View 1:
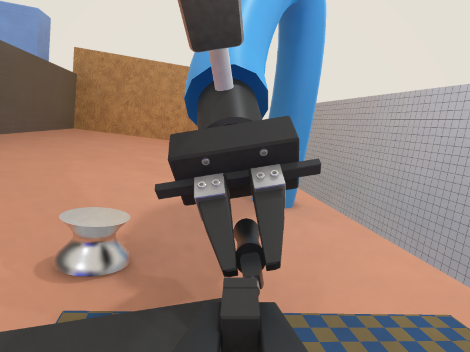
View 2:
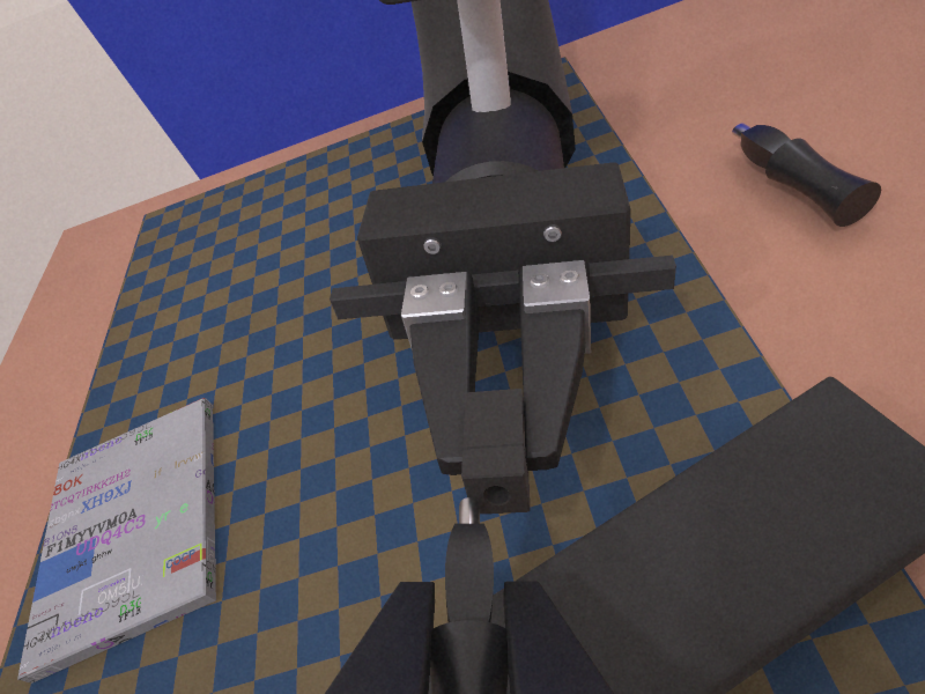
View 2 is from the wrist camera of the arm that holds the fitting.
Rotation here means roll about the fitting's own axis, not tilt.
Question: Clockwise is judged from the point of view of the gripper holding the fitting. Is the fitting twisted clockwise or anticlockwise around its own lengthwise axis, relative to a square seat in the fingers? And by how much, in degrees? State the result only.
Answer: 0 degrees
